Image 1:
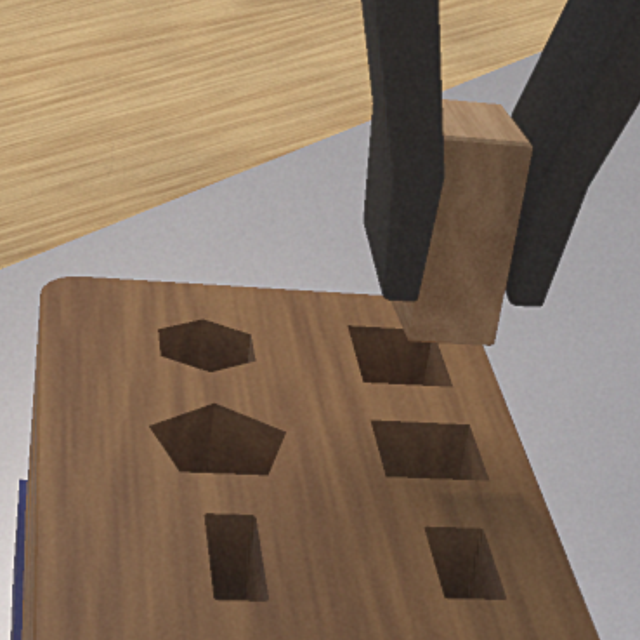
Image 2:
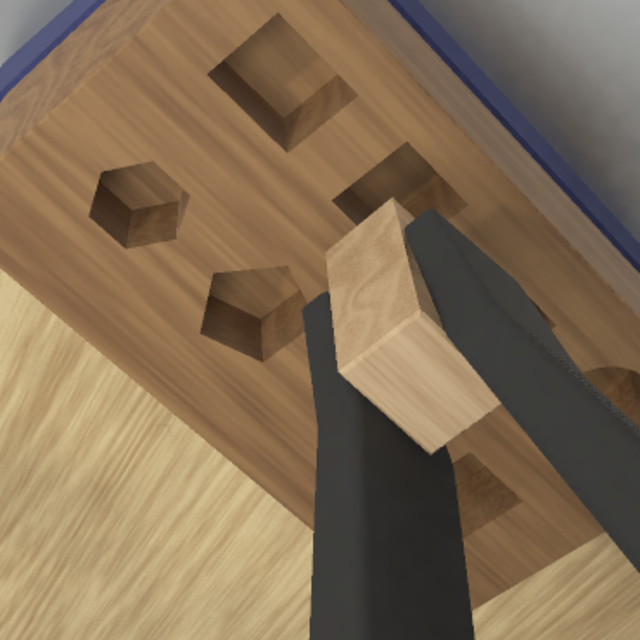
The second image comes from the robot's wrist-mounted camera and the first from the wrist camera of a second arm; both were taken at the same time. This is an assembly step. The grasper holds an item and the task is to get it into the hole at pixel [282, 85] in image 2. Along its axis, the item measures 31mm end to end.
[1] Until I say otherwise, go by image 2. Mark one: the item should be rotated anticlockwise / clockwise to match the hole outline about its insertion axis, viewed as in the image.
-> clockwise

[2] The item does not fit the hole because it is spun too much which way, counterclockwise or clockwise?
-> counterclockwise

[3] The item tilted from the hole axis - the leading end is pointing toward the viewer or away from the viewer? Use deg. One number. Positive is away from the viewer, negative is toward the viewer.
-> 3

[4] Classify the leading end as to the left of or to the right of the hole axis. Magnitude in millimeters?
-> Right, 11.5 mm

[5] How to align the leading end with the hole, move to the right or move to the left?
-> Left

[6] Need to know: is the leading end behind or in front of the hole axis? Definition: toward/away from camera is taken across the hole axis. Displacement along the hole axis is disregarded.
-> Behind

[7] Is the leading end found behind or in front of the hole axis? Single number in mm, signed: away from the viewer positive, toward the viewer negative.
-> 22.0

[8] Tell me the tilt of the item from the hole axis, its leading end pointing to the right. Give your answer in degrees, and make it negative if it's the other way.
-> 1
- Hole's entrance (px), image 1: [399, 355]
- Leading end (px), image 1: [438, 319]
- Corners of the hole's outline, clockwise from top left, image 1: [347, 325], [433, 330], [453, 387], [363, 382]
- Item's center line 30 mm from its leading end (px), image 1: [473, 124]
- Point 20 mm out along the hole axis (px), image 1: [418, 245]
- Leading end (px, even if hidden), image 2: [397, 260]
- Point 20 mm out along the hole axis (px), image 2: [289, 141]
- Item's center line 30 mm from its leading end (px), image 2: [425, 382]
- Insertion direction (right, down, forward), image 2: [0.03, -0.44, 0.90]
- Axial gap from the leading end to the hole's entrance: 20.2 mm
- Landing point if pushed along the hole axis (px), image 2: [380, 194]
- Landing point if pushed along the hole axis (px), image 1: [416, 437]

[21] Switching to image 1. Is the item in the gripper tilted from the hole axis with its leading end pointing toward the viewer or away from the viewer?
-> Toward

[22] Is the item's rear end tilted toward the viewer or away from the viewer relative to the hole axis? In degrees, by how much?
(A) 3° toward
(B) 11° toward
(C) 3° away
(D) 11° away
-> C
